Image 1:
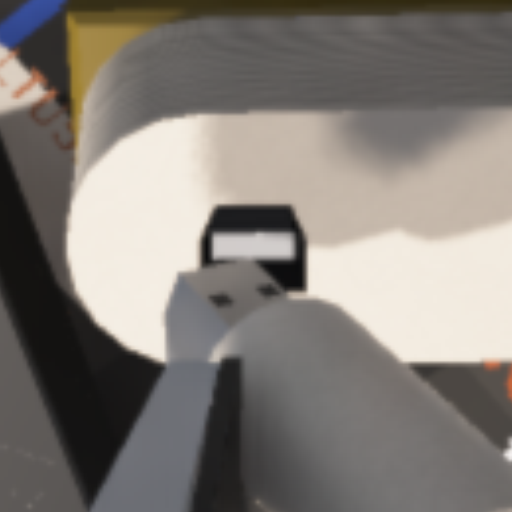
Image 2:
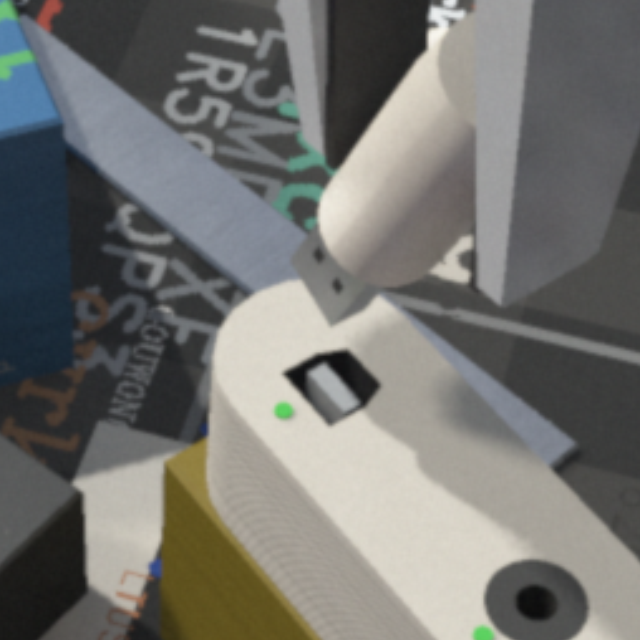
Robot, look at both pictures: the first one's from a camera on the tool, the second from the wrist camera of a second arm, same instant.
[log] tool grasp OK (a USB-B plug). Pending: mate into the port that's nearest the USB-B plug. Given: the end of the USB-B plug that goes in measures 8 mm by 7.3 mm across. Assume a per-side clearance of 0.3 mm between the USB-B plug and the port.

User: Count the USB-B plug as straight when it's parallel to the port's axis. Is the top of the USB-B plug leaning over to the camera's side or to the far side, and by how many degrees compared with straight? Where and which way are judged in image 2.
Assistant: To the camera's side, 14 degrees.

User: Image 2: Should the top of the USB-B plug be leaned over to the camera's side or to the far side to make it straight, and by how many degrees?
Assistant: To the far side, 14 degrees.

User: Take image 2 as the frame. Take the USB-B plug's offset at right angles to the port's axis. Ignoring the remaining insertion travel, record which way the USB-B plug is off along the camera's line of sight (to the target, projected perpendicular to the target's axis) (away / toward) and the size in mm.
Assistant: Away, 3.3 mm

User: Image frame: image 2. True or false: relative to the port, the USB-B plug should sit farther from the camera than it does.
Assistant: False

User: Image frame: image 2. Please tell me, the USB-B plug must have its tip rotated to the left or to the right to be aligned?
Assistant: To the right.

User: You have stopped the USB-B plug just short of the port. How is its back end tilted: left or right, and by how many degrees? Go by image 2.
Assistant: Right, 16°

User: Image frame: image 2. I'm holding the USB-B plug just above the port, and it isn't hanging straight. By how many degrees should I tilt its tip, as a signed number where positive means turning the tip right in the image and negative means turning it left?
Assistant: 16°

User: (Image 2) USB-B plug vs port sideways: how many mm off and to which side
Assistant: 1.3 mm, left

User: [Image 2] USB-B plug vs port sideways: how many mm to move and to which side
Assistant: 1.3 mm, right

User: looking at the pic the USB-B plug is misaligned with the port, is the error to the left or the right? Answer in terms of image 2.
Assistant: to the left
